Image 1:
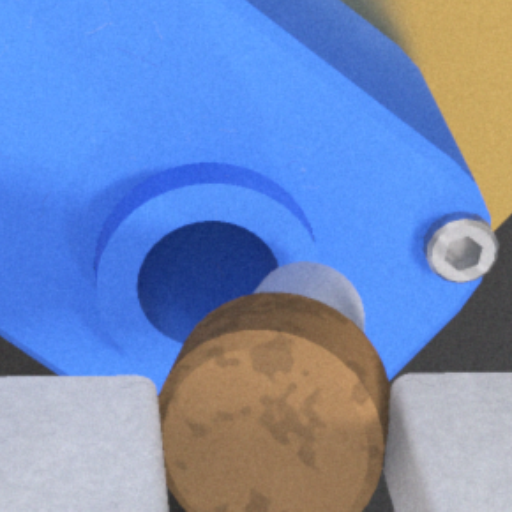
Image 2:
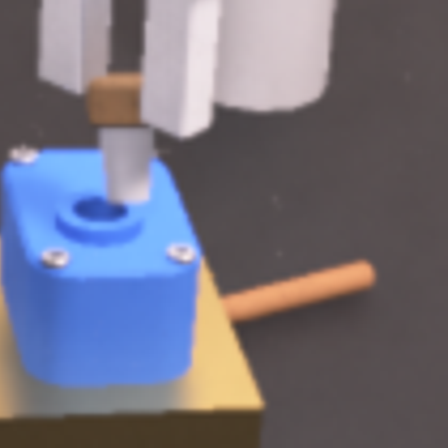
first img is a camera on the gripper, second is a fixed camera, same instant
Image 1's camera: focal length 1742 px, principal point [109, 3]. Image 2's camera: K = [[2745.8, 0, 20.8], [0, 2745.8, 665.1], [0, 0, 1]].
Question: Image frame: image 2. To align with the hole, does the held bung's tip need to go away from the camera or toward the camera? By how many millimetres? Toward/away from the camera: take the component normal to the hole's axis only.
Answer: away, 5.0 mm
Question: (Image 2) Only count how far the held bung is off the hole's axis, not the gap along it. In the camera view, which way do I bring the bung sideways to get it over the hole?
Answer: To the left
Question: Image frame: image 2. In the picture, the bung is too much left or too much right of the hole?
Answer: Too much right
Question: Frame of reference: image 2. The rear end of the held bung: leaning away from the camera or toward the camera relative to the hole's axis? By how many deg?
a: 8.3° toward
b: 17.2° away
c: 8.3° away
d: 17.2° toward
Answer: b
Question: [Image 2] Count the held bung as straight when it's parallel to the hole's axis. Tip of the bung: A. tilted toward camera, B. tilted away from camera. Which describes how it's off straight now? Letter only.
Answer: A
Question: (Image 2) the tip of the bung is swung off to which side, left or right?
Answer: right
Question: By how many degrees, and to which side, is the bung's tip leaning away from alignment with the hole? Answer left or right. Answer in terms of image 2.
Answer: 4.8 degrees, right
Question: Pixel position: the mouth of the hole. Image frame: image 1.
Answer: [209, 285]
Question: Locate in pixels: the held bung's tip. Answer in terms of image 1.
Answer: [307, 315]
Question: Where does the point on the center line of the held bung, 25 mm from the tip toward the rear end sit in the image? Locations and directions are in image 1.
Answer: [267, 437]
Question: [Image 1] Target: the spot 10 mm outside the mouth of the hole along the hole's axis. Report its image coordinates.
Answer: [219, 346]
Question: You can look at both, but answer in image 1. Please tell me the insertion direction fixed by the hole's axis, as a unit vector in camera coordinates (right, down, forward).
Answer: [-0.03, -0.35, 0.93]
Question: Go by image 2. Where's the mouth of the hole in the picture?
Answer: [99, 209]
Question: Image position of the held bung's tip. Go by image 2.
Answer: [128, 199]
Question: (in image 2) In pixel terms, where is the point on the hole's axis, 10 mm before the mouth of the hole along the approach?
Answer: [102, 169]
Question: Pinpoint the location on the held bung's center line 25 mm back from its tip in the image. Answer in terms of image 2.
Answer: [125, 85]
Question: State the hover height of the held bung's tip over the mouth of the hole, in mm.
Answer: 5.5 mm
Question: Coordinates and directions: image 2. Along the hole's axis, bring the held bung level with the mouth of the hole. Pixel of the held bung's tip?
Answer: [126, 221]
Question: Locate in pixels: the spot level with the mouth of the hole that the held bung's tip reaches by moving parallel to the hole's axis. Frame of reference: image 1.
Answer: [299, 282]
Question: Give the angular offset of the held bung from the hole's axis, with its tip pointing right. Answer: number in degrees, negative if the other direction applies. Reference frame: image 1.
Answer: 12.2
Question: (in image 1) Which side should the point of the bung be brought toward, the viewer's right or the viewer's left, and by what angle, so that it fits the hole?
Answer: The viewer's left, 12.2°
